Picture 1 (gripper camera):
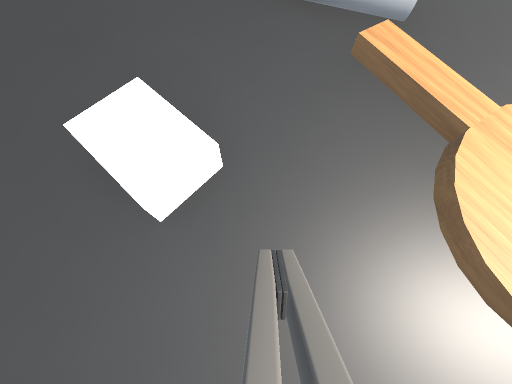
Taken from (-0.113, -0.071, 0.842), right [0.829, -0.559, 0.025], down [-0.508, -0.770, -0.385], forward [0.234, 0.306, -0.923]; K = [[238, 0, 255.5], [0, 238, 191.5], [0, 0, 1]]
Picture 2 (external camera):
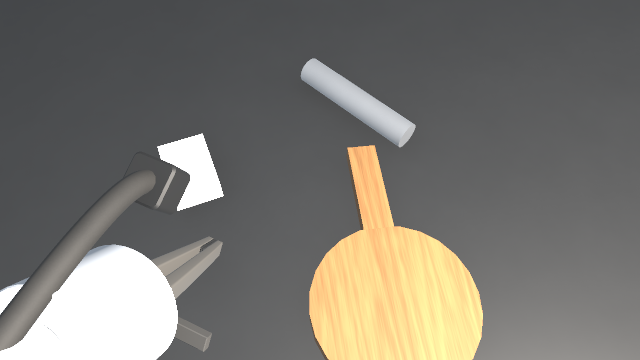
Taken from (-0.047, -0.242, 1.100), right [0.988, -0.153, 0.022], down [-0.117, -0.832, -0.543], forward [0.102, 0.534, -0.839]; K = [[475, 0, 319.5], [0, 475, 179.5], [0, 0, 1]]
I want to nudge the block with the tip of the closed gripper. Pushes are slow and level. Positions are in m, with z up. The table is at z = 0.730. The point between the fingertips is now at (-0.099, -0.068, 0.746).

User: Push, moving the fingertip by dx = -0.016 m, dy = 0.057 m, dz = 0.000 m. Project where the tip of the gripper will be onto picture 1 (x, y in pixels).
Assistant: (173, 174)

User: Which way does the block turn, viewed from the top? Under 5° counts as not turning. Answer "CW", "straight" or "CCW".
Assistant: straight

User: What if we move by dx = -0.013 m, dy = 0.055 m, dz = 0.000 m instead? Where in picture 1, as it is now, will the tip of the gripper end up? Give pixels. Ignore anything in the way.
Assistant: (179, 173)

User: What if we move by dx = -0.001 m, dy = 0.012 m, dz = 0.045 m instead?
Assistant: (260, 198)
